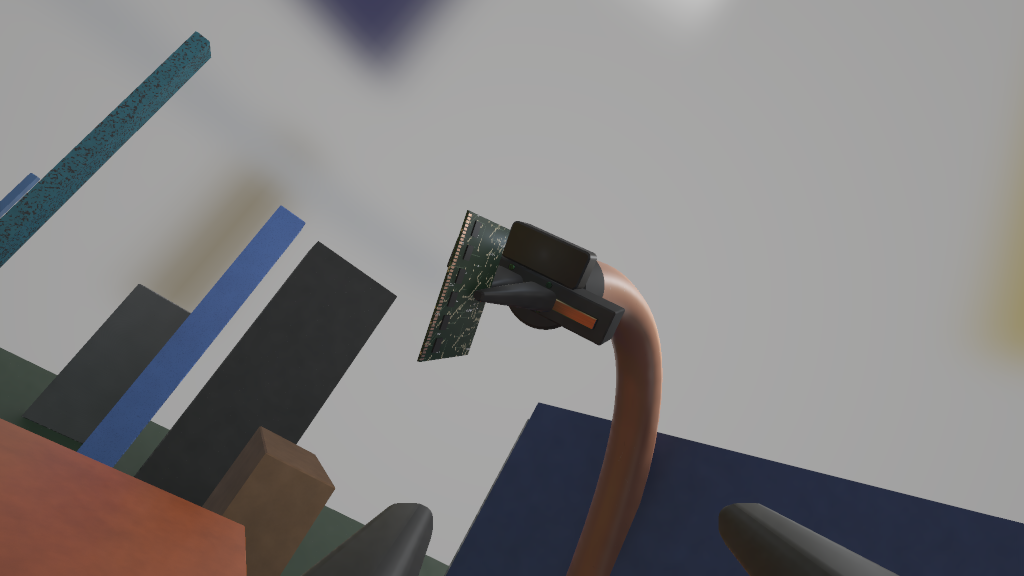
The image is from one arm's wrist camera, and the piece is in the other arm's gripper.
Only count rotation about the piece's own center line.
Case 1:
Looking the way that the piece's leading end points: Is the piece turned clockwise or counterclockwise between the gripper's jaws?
clockwise
